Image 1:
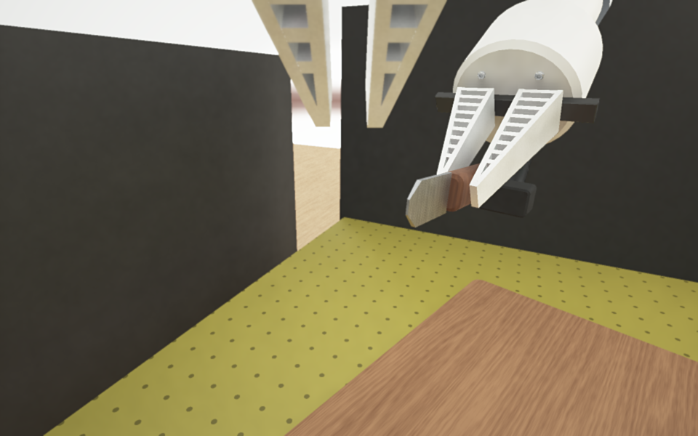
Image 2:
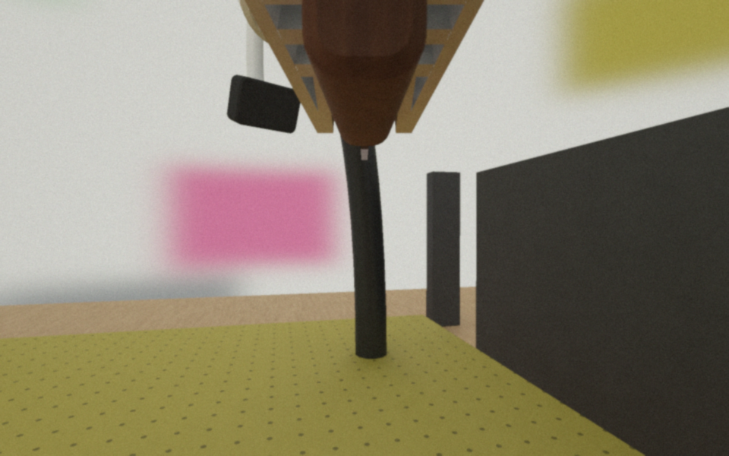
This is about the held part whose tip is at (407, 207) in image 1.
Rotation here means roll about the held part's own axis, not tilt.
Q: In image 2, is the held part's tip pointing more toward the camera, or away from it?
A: Away
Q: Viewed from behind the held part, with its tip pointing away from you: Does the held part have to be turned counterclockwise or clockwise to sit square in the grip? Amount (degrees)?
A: 0°
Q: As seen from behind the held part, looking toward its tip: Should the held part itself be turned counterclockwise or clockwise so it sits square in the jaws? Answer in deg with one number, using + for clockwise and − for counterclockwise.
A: 0
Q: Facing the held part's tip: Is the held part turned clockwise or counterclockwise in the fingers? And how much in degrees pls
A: 0°
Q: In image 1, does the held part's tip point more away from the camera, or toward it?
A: Toward
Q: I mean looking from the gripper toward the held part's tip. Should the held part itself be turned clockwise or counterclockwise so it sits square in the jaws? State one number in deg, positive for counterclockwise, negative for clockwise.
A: 0
